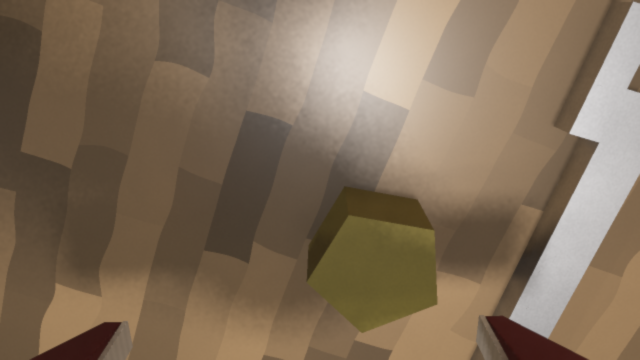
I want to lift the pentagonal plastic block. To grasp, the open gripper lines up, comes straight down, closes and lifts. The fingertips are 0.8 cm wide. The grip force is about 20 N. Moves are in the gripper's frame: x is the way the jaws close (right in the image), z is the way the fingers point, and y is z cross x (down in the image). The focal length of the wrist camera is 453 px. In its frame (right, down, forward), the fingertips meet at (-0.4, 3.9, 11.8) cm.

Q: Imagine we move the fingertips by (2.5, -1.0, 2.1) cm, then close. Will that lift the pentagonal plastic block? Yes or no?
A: Yes
